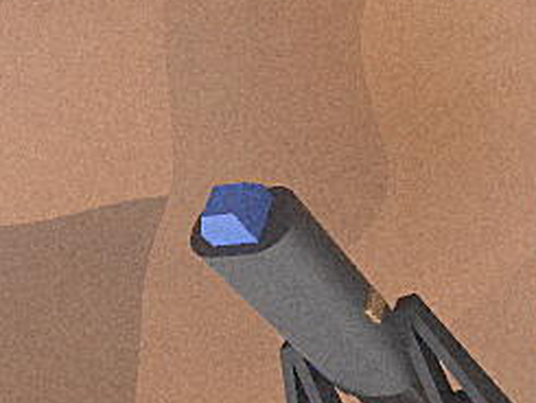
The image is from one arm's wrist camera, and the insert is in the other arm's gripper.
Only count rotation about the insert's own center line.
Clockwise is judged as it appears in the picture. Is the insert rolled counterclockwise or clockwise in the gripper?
clockwise
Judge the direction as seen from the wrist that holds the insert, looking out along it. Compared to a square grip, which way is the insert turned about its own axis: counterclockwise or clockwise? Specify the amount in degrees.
counterclockwise, 17°
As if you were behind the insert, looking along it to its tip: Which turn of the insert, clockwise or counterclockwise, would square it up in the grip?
clockwise
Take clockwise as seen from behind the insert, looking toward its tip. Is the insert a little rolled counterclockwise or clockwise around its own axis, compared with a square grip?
counterclockwise
